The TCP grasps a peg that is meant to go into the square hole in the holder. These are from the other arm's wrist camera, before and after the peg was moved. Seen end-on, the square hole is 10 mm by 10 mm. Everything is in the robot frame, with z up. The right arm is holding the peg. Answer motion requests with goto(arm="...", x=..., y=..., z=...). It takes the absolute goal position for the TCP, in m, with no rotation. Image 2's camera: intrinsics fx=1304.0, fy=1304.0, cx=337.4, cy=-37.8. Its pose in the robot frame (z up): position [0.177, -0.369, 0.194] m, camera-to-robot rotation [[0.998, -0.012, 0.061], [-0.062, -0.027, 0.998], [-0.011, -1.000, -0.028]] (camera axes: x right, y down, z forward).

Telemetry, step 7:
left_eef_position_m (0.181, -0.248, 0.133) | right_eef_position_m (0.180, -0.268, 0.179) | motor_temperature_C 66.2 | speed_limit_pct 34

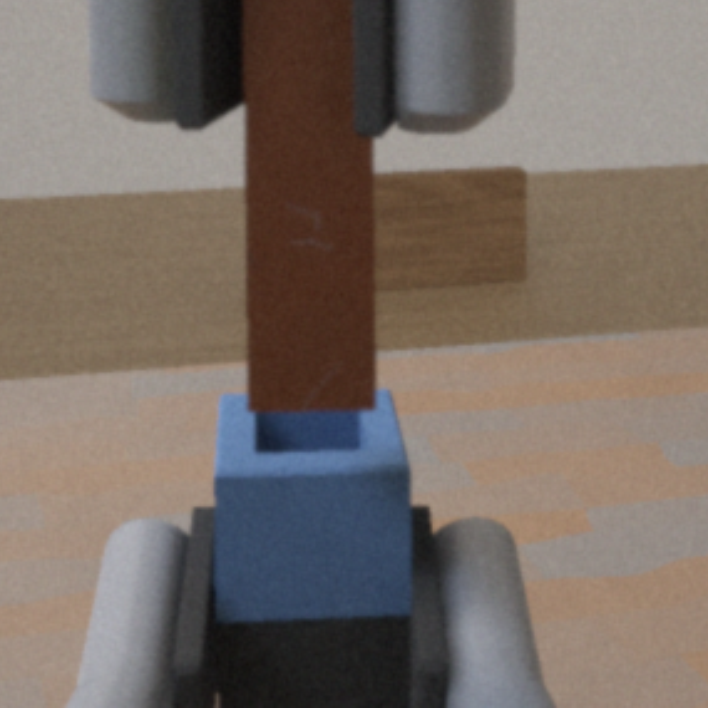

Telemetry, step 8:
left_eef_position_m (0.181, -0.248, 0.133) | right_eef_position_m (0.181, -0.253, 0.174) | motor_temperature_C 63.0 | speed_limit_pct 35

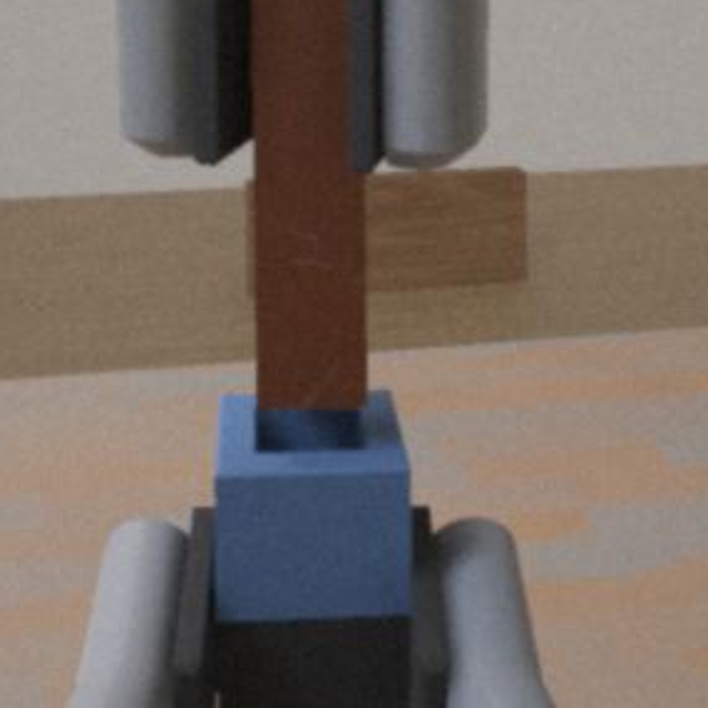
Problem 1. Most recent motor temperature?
63.0 C

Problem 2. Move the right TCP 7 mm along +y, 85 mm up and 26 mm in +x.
goto(arm="right", x=0.207, y=-0.246, z=0.259)

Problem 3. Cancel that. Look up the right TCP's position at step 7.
(0.180, -0.268, 0.179)

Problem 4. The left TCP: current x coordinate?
0.181 m

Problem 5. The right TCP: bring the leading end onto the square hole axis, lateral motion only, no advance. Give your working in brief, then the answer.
Now at (0.181, -0.253, 0.174)
Move by (0.000, 0.001, 0.000)
x: 0.181 + 0.000 = 0.181
y: -0.253 + 0.001 = -0.252
z: 0.174 + 0.000 = 0.174
Answer: goto(arm="right", x=0.181, y=-0.252, z=0.174)
